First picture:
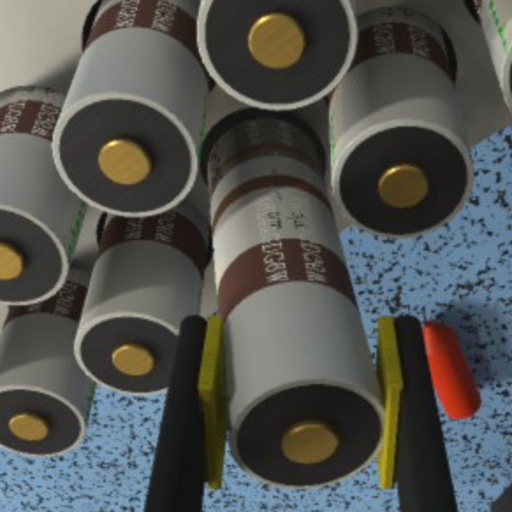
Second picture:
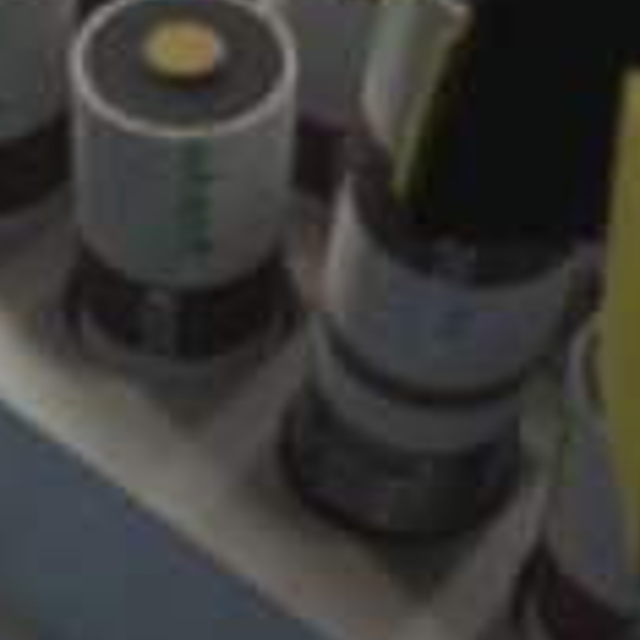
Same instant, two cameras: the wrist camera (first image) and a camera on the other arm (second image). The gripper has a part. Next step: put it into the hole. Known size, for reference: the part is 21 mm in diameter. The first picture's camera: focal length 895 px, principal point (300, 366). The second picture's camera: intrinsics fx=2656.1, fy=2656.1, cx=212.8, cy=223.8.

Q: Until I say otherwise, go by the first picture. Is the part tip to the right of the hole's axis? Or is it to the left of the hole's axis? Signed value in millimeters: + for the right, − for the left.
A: 0
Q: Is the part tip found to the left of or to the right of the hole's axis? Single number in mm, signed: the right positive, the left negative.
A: 0
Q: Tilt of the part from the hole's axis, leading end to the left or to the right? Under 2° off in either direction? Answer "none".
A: left
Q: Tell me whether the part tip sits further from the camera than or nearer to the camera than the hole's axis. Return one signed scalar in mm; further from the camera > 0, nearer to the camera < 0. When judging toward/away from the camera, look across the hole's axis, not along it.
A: 0
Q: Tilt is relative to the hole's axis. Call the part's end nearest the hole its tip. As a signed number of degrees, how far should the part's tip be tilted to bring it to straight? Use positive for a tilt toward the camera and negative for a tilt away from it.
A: +4°
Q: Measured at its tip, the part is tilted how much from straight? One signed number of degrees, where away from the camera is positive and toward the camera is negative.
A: +4°
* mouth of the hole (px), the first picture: (262, 164)
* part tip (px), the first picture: (263, 168)
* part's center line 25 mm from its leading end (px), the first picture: (276, 243)
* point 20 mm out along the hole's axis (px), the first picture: (259, 228)
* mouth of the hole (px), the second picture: (399, 447)
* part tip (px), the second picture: (399, 439)
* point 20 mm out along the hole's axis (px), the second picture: (414, 310)
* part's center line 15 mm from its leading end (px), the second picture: (424, 351)
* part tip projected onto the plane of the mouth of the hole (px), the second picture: (398, 448)
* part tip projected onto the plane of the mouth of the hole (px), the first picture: (263, 164)
